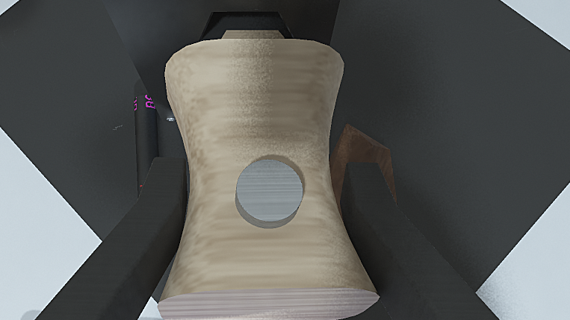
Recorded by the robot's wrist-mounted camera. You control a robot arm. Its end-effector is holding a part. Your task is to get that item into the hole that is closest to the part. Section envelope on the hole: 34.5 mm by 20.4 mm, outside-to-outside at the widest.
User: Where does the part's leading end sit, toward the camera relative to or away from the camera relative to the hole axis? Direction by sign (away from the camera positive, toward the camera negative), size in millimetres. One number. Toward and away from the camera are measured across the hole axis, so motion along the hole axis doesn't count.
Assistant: +1.7

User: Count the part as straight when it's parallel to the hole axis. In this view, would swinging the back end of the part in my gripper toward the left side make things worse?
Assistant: No

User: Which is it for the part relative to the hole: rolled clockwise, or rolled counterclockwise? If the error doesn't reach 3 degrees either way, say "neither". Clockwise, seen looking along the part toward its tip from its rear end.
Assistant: clockwise

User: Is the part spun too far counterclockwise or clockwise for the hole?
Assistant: Clockwise

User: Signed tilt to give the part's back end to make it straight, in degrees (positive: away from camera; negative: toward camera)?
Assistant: +8.9°

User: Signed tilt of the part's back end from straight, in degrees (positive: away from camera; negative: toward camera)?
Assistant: -8.9°
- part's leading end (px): (250, 45)
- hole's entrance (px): (246, 28)
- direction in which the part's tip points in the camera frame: [-0.03, -0.88, 0.47]
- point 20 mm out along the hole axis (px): (245, 80)
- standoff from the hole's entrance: 5.7 mm
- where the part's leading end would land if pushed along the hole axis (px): (250, 31)
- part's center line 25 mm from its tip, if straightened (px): (249, 111)
